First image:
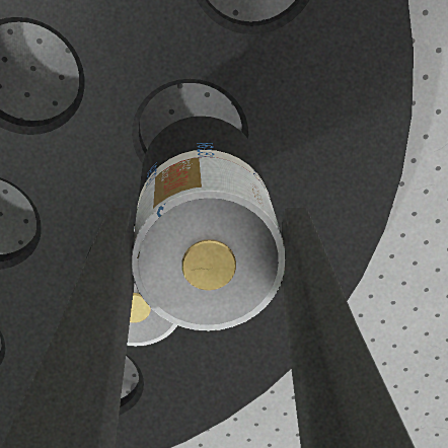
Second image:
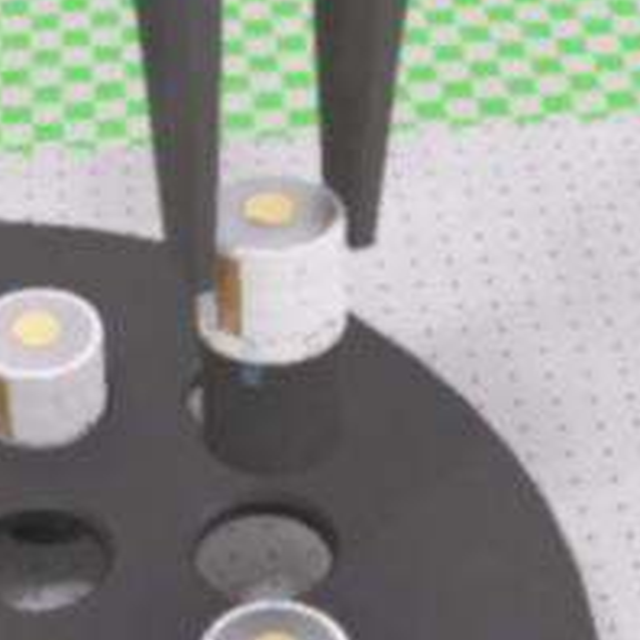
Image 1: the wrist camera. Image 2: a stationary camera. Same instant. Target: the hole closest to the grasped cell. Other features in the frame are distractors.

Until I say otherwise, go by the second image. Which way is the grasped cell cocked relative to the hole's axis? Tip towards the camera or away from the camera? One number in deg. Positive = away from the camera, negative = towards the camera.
-7

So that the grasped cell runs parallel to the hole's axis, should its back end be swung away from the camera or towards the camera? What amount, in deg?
towards, 7°

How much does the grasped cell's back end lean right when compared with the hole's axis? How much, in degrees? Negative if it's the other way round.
-1

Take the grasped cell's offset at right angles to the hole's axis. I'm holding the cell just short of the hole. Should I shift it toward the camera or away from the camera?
I should shift it toward the camera.

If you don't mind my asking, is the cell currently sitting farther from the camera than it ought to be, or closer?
farther

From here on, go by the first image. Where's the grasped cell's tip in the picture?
(200, 172)

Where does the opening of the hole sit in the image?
(190, 135)

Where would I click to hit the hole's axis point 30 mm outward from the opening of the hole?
(188, 175)

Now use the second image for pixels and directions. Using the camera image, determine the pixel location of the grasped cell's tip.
(272, 434)

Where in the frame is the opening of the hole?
(263, 545)

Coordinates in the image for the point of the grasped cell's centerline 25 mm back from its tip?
(271, 346)

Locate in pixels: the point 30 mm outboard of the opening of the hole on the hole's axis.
(262, 456)

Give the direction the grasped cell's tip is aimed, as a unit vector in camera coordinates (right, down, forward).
[0.05, 0.83, 0.55]

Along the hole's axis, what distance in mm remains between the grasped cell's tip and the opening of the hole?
33.6 mm

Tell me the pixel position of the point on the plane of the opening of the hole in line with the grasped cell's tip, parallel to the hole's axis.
(272, 534)

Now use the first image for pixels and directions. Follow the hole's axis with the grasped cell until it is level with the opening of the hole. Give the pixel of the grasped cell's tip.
(201, 128)

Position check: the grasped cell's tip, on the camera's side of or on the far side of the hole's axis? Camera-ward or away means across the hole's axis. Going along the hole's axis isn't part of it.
camera's side

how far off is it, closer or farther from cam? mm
closer, 2.7 mm
